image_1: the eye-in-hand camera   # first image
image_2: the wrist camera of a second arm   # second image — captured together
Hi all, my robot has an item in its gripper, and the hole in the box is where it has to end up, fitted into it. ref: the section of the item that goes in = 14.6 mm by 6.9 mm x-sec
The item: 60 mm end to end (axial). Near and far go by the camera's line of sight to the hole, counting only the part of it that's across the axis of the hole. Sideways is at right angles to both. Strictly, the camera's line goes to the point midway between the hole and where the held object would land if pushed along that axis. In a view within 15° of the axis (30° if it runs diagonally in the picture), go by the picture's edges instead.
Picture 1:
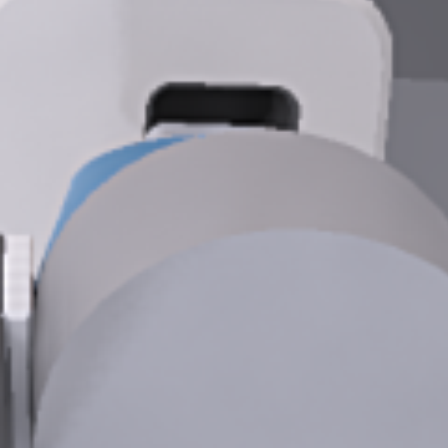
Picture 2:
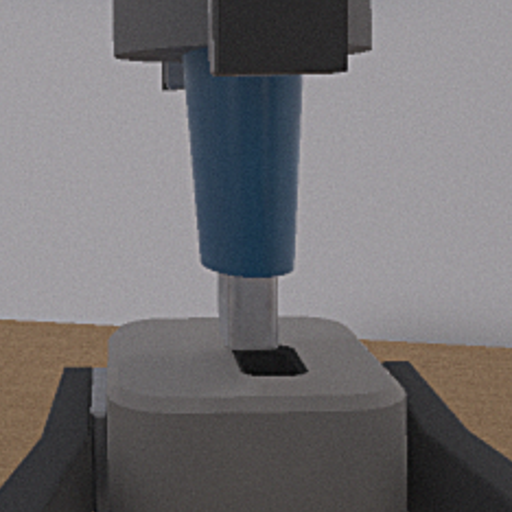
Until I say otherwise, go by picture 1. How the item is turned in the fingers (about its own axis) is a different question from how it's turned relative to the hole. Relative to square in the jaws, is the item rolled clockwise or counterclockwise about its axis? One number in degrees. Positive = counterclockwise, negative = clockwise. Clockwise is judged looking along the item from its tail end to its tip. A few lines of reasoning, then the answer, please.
Across its tip, its midline runs from [147, 152] to [278, 157]
Square in the fingers, that would run from [146, 156] to [278, 152]
So it's rolled about 5° clockwise
Final answer: -5

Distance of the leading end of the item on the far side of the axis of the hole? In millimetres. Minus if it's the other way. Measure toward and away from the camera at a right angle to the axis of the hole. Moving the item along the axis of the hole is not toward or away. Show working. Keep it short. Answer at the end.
Picture 1: tip at [212, 154], hole at [222, 123]
Picture 2: tip at [247, 340], hole at [268, 359]
Let g be the gap along the axis, d the offset away from picture 1's camera, and s the offset to the right in picture 1
s ≈ -2.2 mm
In picture 1 it looks 2.6 mm out along the axis: 0.38 g + 0.93 d + 0.01 s = 2.6
In picture 2 it looks 2.6 mm out along the axis: 0.97 g - 0.14 d - 0.21 s = 2.6
Solving: g = 2.5 mm, d = 1.8 mm
Final answer: 1.8
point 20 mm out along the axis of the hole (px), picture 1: [253, 196]
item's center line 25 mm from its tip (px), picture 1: [238, 254]
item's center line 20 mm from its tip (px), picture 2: [244, 193]
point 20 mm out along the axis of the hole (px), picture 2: [266, 212]
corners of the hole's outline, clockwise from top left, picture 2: [236, 346], [286, 345], [304, 374], [248, 375]
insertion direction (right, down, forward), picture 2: [0.02, 1.00, 0.03]
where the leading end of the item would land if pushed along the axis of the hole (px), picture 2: [248, 357]
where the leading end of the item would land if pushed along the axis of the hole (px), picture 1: [209, 146]

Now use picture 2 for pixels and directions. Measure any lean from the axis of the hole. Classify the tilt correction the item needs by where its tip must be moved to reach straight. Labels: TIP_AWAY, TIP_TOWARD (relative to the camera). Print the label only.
TIP_AWAY

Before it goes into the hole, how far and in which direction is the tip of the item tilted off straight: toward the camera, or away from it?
3° toward the camera

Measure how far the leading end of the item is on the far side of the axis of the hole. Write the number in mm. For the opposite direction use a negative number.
0.9
